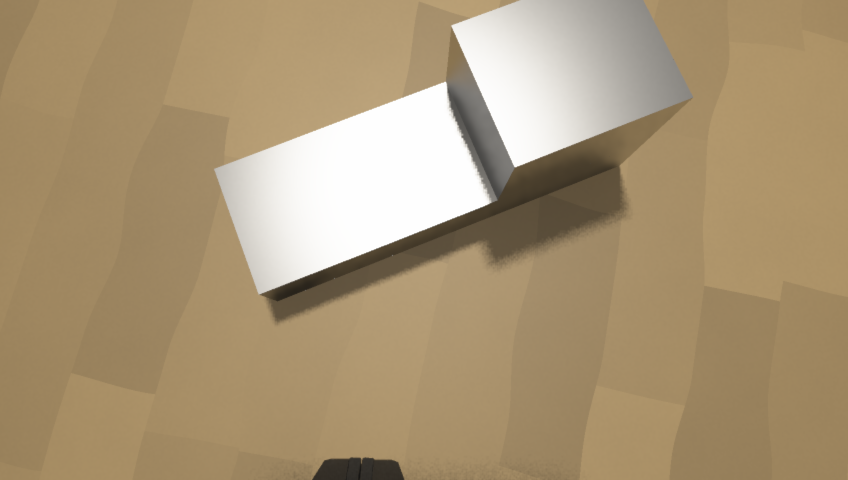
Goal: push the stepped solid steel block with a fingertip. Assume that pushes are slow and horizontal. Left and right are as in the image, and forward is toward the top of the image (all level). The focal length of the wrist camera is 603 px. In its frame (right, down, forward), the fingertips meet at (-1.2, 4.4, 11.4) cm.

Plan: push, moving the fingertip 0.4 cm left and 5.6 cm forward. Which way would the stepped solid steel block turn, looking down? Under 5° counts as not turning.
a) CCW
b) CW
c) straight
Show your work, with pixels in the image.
The push goes from (362, 471) to (347, 186).
In the image, it goes mostly up.
The center of mass is at (471, 142). Projected to the push's height, it's at (469, 148).
The push's line passes left of the center of mass.
Pushing up, left of the center of mass, turns it clockwise.
Answer: b

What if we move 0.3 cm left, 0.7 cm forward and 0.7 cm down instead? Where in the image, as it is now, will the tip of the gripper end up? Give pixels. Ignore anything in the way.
(350, 428)

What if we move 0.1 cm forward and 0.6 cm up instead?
(359, 472)

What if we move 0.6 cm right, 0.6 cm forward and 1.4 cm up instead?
(394, 449)

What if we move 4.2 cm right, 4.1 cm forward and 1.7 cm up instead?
(598, 241)
